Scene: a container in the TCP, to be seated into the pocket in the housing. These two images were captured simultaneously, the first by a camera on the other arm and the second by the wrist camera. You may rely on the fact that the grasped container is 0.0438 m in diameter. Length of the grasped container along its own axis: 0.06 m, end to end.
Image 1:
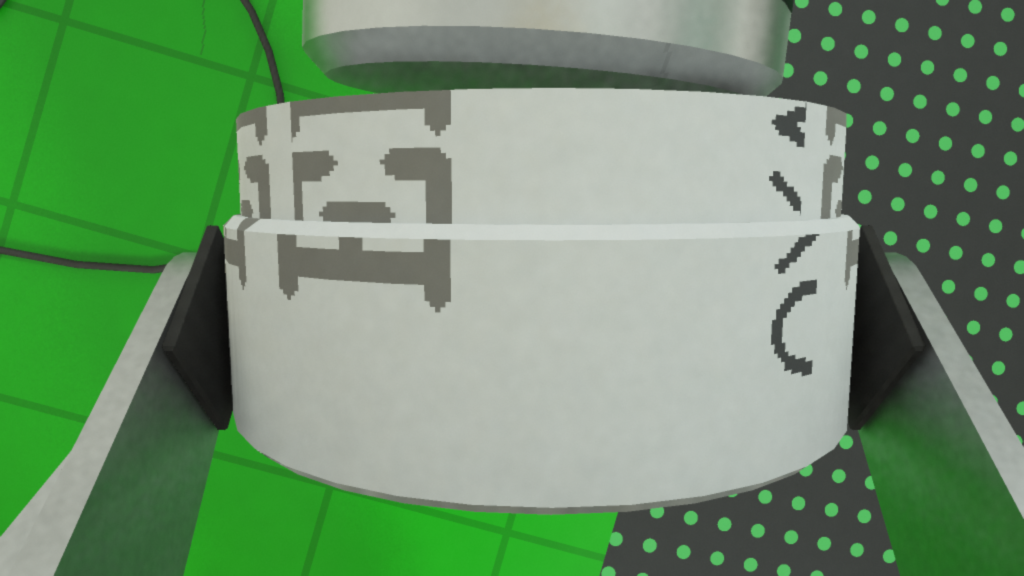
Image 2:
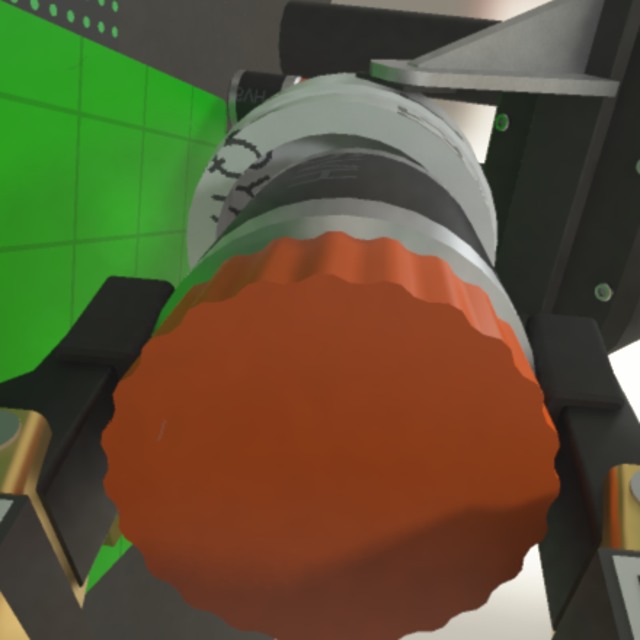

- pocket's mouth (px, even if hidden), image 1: [537, 129]
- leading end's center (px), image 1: [538, 95]
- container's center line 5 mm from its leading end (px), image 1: [542, 41]
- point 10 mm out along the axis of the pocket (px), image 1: [537, 26]
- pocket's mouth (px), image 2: [339, 260]
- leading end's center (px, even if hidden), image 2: [356, 269]
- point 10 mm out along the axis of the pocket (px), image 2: [333, 283]
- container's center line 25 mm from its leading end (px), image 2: [349, 328]
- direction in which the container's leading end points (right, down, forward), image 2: [0.00, -0.39, 0.92]
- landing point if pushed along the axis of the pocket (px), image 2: [357, 263]
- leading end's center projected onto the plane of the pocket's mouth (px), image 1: [538, 126]
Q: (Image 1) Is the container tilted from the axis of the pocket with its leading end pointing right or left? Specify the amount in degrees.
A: 4° left
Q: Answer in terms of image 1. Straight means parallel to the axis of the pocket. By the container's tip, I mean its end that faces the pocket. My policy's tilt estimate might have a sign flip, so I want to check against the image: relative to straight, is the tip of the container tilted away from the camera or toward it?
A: The tip is tilted away from the camera.
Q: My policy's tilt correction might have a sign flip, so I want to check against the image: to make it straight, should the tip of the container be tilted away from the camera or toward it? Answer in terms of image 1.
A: The tip should be tilted toward the camera.
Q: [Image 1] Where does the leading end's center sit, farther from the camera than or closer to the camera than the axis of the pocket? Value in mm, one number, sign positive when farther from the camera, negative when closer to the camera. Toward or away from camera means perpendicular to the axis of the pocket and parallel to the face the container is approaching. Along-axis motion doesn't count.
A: -3
